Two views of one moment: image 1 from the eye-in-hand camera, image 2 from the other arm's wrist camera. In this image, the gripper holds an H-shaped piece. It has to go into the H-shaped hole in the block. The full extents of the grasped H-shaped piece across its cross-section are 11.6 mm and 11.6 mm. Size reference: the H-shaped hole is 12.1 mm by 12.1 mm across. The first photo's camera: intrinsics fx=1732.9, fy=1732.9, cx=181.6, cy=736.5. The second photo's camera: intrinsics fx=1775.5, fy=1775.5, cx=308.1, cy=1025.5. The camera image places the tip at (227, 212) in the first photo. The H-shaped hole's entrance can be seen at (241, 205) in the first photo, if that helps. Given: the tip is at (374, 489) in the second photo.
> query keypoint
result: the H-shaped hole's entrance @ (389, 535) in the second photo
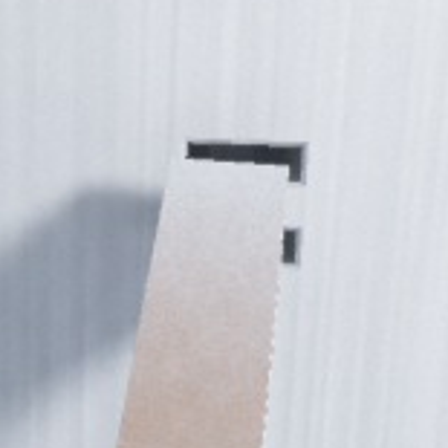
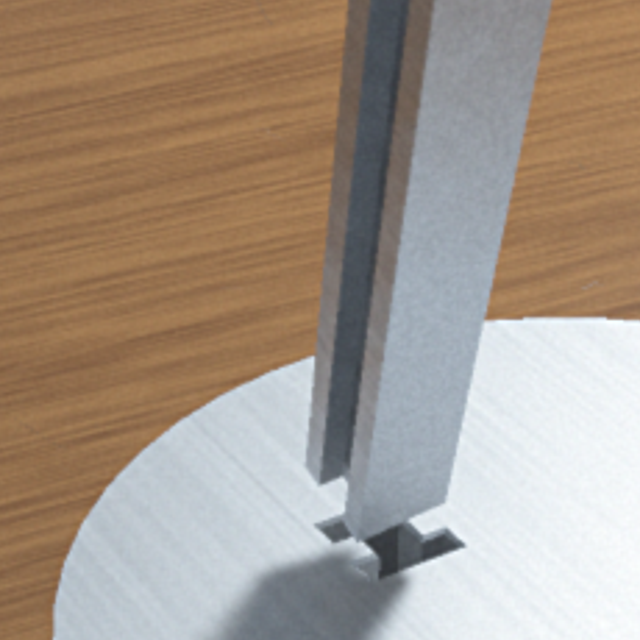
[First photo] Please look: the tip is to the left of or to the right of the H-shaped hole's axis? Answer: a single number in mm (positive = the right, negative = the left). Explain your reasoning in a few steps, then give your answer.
Tip at (227, 212), H-shaped hole at (241, 205)
Gap along the axis ≈ 6.5 mm
Pushed straight in, it lands at (224, 199)
Its miss has a component of 16.9 px to the left
Scale that way ≈ 9.56 px/mm
Offset = 16.9 / 9.56 = 1.8 mm
=> -1.8

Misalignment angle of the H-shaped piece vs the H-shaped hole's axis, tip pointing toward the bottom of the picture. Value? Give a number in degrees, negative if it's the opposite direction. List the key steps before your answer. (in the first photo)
Tip at (227, 212)
30 mm back along its center line: (203, 384)
If it were straight, that would be at (243, 284)
The difference has a component of 104.5 px toward the bottom of the picture
At about 11.31 px/mm, that's 104.5 / 11.31 = 9.2 mm
Its rear end leans asin(9.2 / 30) = 18° that way, so its tip points toward the top of the picture
=> -18

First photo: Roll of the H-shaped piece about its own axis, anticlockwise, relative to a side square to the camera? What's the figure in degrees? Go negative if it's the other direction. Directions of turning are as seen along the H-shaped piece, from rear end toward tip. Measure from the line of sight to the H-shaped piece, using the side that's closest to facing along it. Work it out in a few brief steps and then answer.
Across its tip, its midline runs from (177, 208) to (277, 215)
Square to the camera, that would run from (178, 204) to (277, 219)
So it's rolled about 4° anticlockwise
=> 4

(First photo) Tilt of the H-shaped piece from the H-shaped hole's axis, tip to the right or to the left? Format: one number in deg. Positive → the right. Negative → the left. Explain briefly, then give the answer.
Tip at (227, 212)
30 mm back along its center line: (203, 384)
If it were straight, that would be at (243, 284)
The difference has a component of 37.8 px to the left
At about 11.42 px/mm, that's 37.8 / 11.42 = 3.3 mm
Its rear end leans asin(3.3 / 30) = 6° that way, so its tip points to the right
=> 6

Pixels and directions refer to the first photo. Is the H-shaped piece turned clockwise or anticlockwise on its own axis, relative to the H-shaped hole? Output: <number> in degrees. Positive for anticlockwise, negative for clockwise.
0

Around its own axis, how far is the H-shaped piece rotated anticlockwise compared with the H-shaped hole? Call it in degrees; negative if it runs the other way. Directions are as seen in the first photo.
0
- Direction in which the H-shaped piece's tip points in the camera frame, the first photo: [0.09, -0.72, 0.69]
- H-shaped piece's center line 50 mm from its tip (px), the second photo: (430, 120)
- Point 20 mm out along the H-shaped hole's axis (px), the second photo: (393, 377)
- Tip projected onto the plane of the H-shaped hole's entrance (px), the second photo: (373, 537)

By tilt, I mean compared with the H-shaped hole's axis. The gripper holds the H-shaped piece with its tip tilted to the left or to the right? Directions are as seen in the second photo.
The tip is tilted to the left.
